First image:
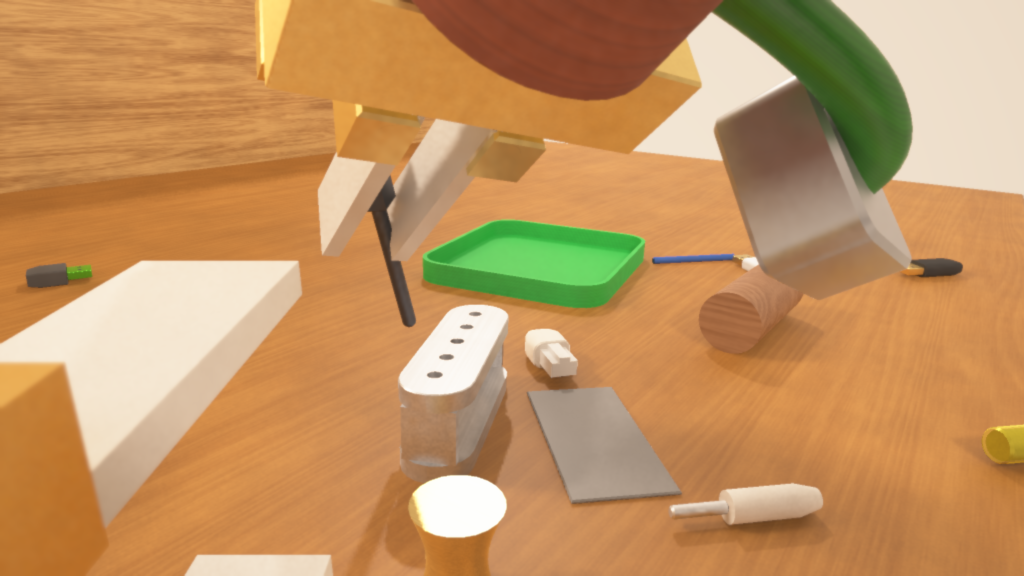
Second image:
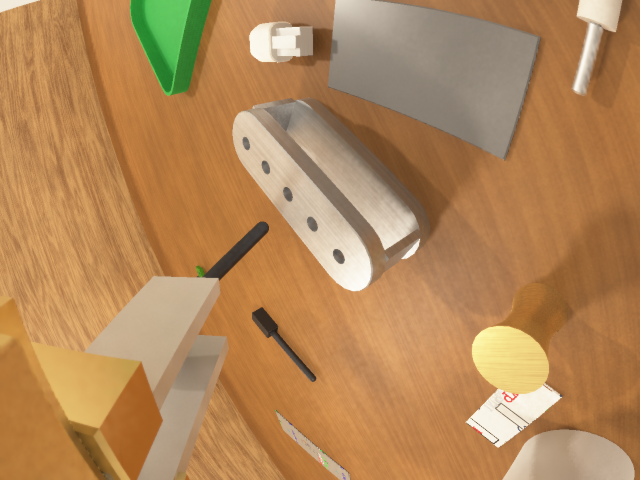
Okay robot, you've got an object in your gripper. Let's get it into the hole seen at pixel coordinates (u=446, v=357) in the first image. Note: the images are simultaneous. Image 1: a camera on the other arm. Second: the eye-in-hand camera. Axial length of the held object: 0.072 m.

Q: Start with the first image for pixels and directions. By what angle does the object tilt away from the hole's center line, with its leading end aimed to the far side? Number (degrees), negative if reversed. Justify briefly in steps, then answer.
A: If it were straight, the object would be seen about 68° from end-on
It's seen about 55° from end-on
Its back end leans 68 - 55 = 13° to the near side, so its leading end points to the far side
=> +13
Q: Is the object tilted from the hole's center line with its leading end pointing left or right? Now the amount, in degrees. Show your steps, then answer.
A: Leading end at (410, 325)
50 mm back along its center line: (377, 205)
If it were straight, that would be at (408, 192)
The difference has a component of 29.0 px left
At about 2.99 px/mm, that's 29.0 / 2.99 = 9.7 mm
Its back end leans asin(9.7 / 50) = 11° that way, so its leading end points right
=> right, 11°
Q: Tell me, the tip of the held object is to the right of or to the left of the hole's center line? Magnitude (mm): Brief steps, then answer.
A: Leading end at (410, 325), hole at (446, 357)
Gap along the axis ≈ 3.2 mm
Pushed straight in, it lands at (410, 333)
Its miss has a component of 35.7 px left
Scale that way ≈ 2.81 px/mm
Offset = 35.7 / 2.81 = 12.7 mm
=> left, 12.7 mm
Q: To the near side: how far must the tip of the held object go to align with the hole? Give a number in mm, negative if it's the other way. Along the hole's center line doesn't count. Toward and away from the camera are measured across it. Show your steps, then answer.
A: The first image: leading end at (410, 325), hole at (446, 357)
The second image: leading end at (266, 224), hole at (312, 224)
Let g be the gap along the axis, d the offset away from the first image's camera, and s the offset to the right in the first image
s ≈ -12.7 mm
In the first image it looks 11.7 mm out along the axis: 0.91 g + 0.42 d + 0.01 s = 11.7
In the second image it looks -7.6 mm across the axis (down is positive): -0.75 d - 0.66 s = -7.6
Solving: g = 3.2 mm, d = 21.3 mm
=> +21.3
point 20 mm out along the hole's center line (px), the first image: (446, 302)
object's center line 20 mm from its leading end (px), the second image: (231, 258)
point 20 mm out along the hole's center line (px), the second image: (262, 248)
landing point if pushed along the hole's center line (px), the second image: (273, 221)
